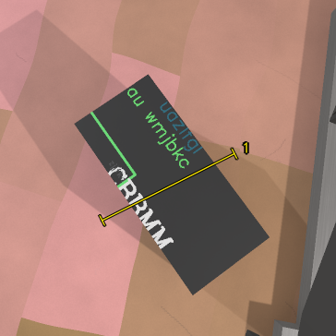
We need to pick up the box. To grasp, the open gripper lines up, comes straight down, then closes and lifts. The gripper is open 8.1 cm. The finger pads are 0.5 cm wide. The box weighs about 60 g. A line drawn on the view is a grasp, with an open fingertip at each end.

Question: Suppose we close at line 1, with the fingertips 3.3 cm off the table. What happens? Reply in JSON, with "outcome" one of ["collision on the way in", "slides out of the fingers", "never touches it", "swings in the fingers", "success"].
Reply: {"outcome": "success"}
